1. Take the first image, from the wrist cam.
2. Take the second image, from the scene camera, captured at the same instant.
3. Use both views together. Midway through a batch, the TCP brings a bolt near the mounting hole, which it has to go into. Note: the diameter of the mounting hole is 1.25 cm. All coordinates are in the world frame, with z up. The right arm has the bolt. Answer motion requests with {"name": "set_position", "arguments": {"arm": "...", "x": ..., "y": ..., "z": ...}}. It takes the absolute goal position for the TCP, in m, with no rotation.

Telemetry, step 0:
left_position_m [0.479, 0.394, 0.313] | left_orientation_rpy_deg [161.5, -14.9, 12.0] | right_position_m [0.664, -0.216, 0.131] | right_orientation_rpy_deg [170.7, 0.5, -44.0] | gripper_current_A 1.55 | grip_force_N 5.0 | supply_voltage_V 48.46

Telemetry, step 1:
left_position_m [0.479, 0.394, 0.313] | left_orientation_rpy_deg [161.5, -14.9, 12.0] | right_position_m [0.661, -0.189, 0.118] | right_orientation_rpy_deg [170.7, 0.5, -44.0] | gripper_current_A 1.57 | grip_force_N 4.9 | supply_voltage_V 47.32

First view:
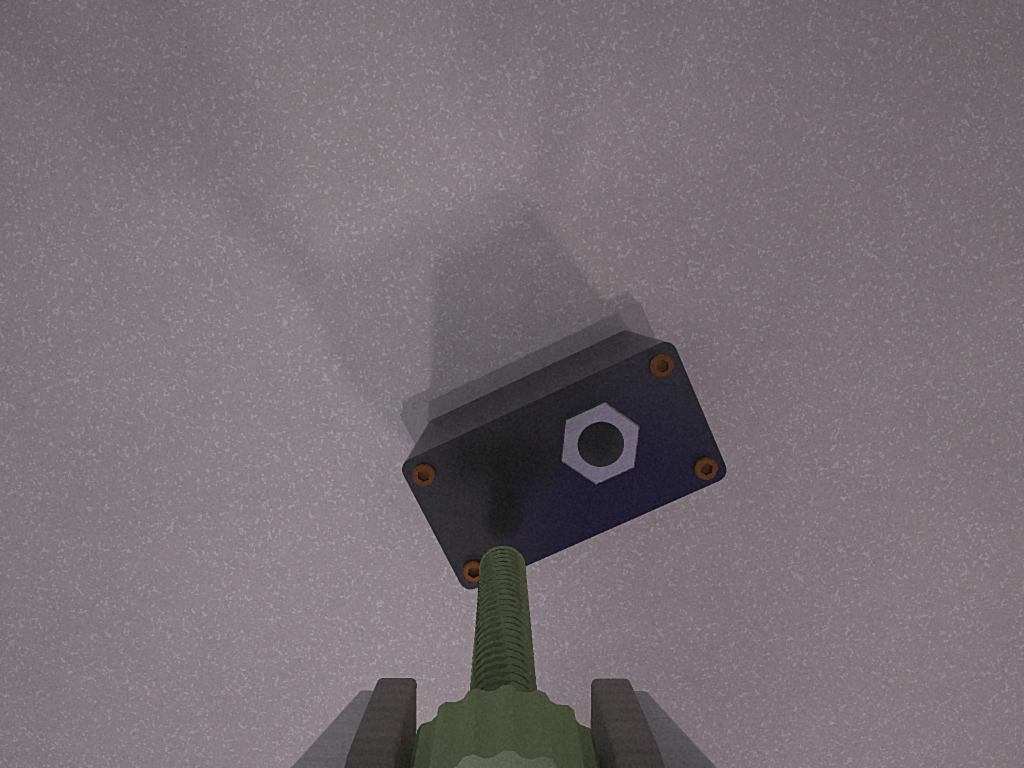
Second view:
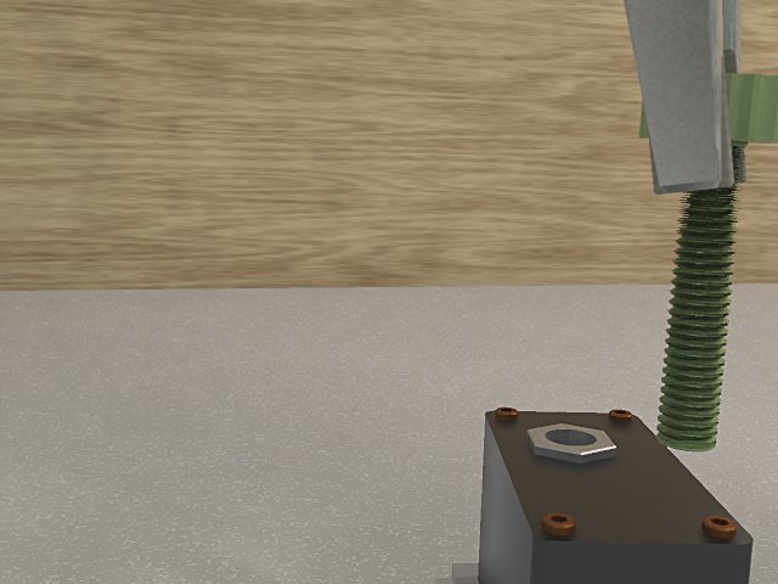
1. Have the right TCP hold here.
{"name": "set_position", "arguments": {"arm": "right", "x": 0.661, "y": -0.189, "z": 0.118}}
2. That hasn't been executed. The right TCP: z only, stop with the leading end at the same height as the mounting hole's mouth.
{"name": "set_position", "arguments": {"arm": "right", "x": 0.661, "y": -0.189, "z": 0.106}}
